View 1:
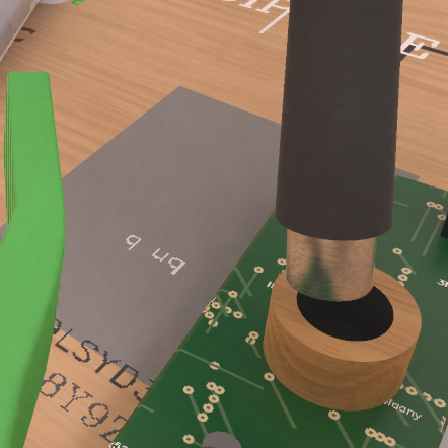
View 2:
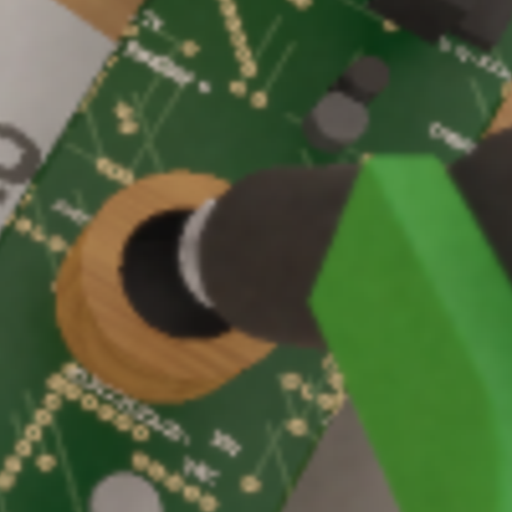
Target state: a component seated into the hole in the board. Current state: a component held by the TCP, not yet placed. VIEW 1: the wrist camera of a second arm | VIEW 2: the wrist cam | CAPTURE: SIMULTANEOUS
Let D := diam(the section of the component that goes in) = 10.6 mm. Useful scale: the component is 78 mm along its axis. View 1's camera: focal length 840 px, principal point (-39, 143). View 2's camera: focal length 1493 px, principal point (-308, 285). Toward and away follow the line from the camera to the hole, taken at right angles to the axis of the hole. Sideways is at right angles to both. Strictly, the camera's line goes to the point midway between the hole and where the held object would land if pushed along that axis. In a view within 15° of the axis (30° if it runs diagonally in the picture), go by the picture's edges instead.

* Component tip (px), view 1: (328, 282)
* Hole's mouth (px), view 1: (344, 305)
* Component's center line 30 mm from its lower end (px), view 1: (341, 59)
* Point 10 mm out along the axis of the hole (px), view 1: (357, 252)
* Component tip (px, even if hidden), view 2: (241, 252)
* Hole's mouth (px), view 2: (189, 273)
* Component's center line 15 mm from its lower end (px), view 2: (316, 257)
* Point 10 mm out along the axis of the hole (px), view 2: (226, 238)
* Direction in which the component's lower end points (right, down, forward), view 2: [0.00, -0.04, 1.00]
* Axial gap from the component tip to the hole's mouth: 5.0 mm
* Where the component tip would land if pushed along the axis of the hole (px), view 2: (222, 269)
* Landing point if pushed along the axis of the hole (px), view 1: (322, 307)
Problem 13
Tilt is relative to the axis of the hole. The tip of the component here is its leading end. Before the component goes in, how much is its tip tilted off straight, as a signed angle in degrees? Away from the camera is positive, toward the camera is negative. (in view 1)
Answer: -17°
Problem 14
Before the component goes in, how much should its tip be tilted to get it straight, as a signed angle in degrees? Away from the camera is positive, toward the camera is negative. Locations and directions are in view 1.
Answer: +17°
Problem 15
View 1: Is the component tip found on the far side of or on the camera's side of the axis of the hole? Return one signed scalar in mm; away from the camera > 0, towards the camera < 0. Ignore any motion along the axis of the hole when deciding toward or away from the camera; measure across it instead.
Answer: -1.4
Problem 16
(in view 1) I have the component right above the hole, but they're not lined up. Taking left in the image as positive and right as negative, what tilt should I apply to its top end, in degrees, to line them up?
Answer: -8°
